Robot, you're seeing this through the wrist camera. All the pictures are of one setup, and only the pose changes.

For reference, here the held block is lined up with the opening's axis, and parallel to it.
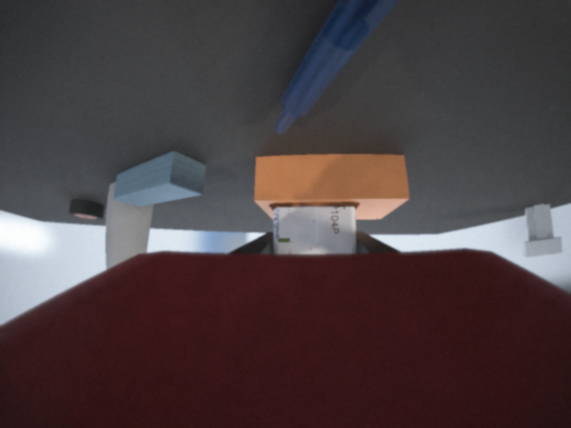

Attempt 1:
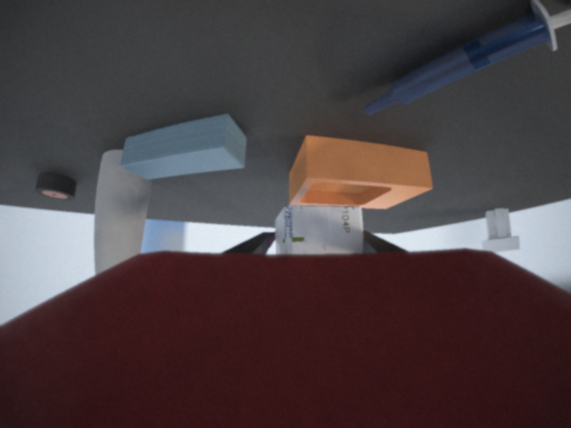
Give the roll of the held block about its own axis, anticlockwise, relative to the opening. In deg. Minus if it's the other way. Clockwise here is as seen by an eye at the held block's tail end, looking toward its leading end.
-2
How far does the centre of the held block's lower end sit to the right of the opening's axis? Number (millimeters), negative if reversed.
-17.1
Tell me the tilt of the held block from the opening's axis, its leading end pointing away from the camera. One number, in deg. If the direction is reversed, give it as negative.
0
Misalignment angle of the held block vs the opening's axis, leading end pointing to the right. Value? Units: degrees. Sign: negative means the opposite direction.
-2
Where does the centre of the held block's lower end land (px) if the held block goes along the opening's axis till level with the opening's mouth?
[314, 194]

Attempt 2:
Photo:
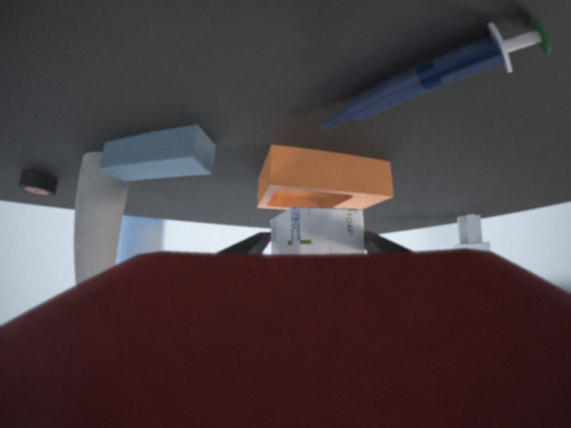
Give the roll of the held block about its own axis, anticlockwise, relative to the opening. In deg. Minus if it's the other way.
-7
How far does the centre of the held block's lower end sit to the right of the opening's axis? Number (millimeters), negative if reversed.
+4.3
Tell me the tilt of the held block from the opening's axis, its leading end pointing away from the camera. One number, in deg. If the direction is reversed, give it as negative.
-1
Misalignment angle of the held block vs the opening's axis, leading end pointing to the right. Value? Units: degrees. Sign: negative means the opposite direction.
-3
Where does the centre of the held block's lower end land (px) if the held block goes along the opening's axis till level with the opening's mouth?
[313, 195]

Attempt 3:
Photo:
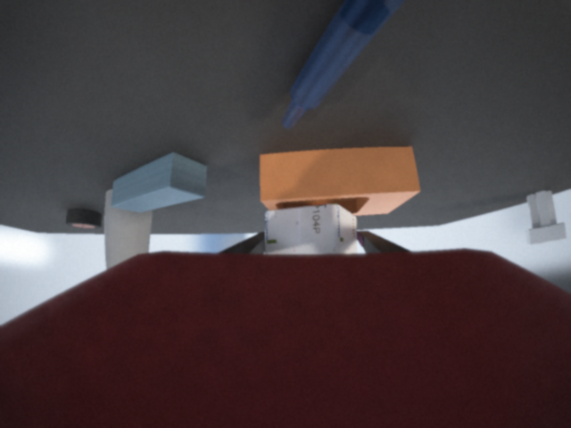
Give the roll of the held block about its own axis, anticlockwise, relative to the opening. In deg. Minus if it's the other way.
+22
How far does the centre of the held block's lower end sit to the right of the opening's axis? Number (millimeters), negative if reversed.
-4.8
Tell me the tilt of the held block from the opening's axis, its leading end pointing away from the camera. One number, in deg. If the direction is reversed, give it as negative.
+1
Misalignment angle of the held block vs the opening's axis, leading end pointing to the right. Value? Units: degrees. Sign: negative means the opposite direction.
+3
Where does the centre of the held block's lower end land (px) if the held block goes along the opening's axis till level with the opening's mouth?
[313, 211]

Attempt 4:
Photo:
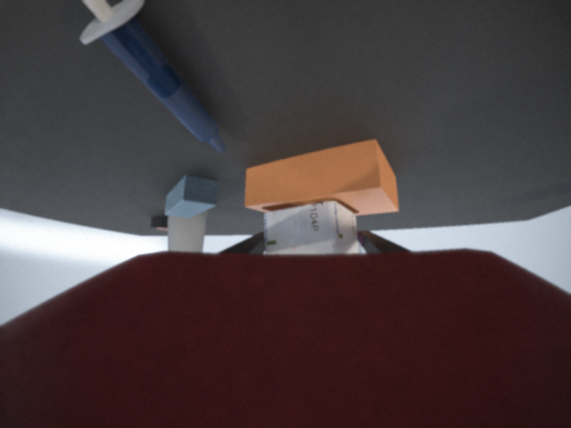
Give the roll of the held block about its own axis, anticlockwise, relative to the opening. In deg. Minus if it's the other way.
-2
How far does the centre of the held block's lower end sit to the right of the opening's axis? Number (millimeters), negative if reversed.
-0.6
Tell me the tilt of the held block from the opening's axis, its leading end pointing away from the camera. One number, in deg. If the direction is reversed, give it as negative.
+2
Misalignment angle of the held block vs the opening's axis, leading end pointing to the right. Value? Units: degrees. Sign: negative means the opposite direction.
-3
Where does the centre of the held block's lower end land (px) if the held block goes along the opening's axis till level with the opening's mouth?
[312, 209]

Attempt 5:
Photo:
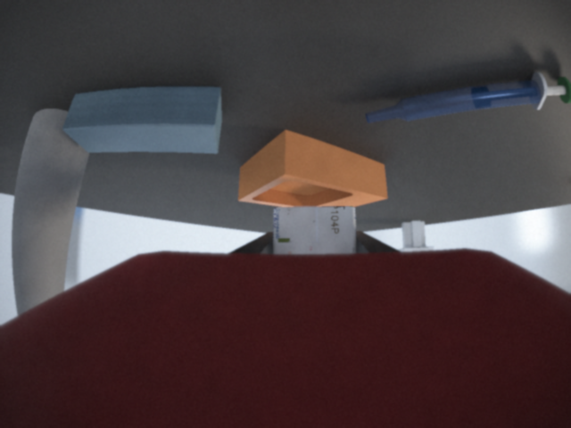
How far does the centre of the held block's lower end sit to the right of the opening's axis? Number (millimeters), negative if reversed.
+7.8
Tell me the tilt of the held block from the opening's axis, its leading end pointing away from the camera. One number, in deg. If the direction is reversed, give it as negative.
0
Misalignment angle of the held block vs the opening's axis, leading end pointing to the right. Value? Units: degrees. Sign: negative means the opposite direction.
0
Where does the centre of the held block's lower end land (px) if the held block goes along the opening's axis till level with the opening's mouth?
[314, 195]

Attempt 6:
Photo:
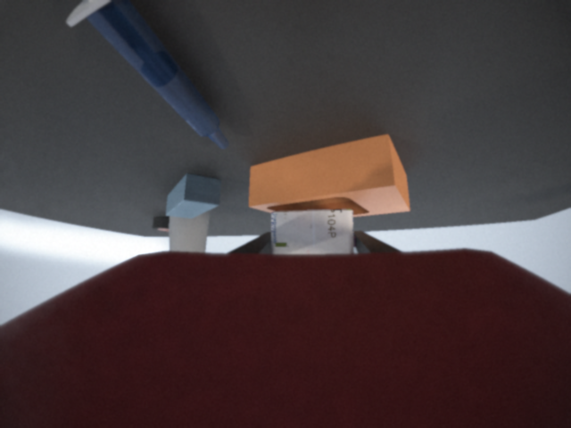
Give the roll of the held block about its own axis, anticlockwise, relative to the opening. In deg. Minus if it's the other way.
-23
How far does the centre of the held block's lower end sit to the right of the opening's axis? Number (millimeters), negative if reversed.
-4.0
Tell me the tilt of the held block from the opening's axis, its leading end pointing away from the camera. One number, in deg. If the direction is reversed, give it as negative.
-4
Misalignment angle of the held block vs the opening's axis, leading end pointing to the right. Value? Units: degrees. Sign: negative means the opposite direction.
0
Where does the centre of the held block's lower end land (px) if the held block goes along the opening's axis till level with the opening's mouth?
[314, 211]
